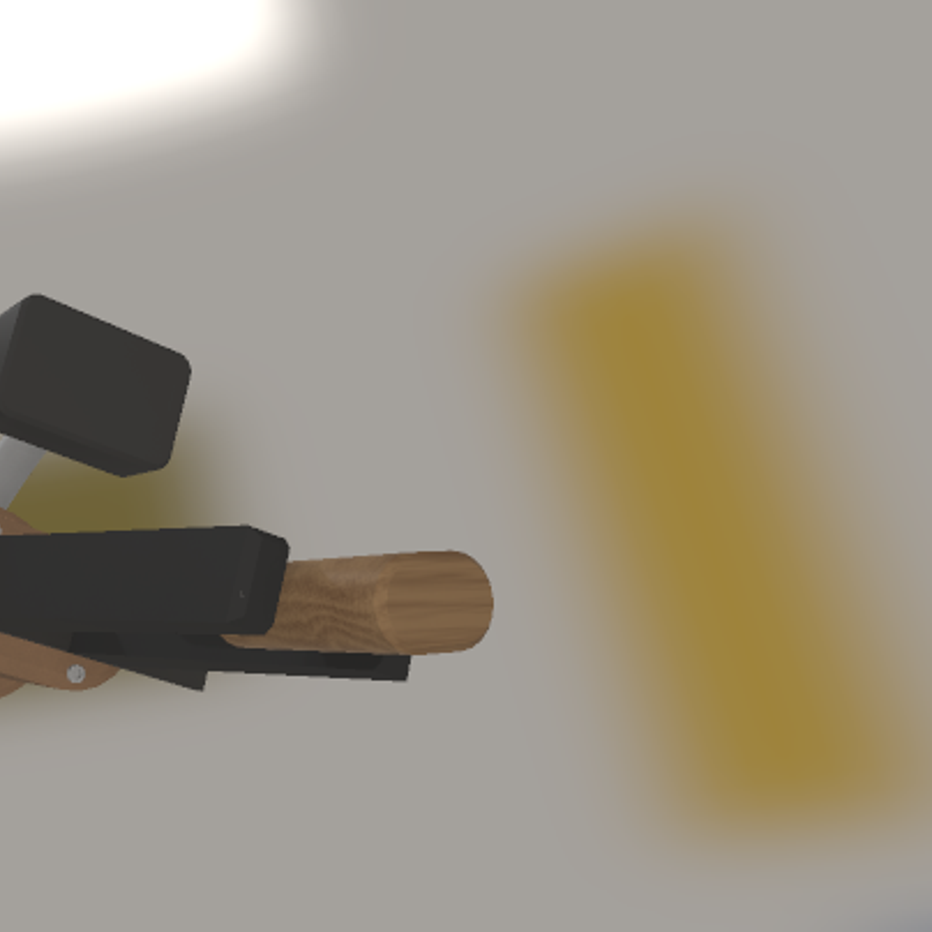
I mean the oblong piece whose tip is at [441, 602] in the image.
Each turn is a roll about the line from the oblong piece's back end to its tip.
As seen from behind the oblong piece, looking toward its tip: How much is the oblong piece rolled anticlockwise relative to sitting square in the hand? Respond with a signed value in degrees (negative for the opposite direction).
-19
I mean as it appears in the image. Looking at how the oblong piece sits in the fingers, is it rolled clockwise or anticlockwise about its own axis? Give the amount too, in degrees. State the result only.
Anticlockwise, 19°
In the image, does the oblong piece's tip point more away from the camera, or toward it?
Toward
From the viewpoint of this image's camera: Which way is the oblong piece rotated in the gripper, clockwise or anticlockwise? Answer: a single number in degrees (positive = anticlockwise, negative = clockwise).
+19
